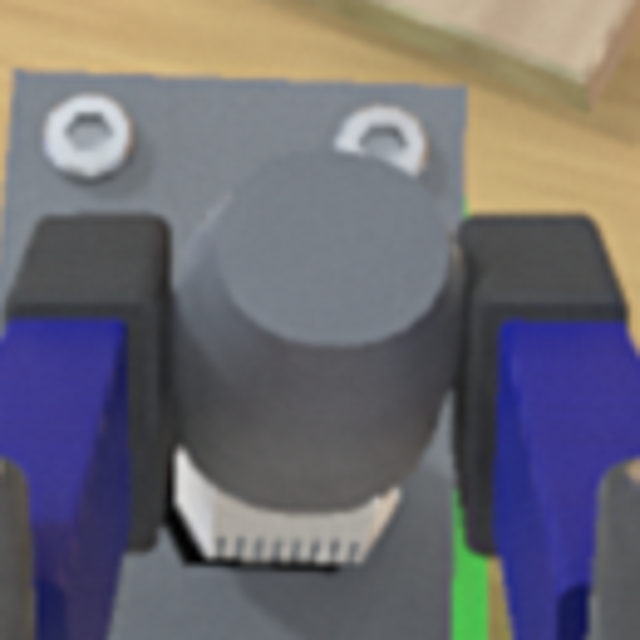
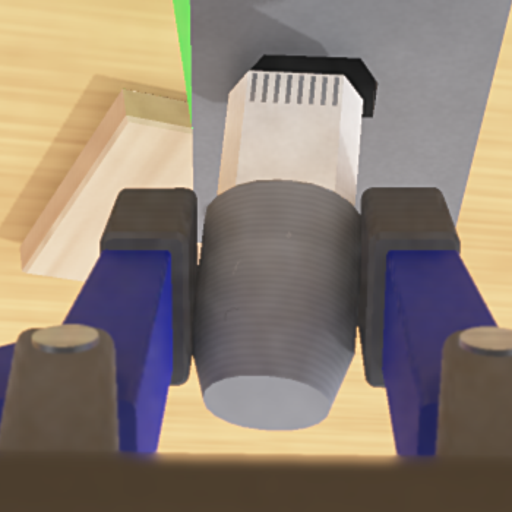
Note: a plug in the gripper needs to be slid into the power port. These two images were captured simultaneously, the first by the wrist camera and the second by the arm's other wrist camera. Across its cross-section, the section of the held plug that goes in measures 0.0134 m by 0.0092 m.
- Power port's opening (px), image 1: (263, 499)
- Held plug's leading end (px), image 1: (285, 491)
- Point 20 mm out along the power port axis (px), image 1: (269, 373)
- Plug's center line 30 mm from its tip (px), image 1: (324, 285)
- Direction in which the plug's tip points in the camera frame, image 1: [0.01, 0.32, 0.95]
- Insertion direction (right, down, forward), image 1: [0.05, 0.32, 0.95]
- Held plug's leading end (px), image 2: (295, 100)
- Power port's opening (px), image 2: (309, 86)
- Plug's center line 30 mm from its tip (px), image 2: (270, 359)
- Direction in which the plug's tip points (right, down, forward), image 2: [0.12, -0.89, 0.44]
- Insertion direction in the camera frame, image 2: [0.08, -0.89, 0.44]
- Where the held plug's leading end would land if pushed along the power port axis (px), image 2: (296, 84)
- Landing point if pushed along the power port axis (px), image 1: (284, 503)
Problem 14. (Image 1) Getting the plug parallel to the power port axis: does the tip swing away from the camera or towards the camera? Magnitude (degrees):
0°
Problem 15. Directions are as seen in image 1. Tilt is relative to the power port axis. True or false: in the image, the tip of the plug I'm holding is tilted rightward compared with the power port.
False
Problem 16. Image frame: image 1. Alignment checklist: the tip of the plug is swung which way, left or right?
left
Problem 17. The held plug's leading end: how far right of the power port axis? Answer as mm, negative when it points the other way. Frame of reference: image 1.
1
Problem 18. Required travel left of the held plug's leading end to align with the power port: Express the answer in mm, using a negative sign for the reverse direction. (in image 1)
1
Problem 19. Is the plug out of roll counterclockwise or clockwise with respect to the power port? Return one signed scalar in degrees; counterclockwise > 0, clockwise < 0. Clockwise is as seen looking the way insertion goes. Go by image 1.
2
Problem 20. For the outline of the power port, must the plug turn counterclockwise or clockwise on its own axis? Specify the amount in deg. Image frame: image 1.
Clockwise, 2°
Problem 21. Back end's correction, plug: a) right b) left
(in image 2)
a
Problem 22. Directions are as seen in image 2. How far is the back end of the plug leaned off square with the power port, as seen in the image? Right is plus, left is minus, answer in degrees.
-2°
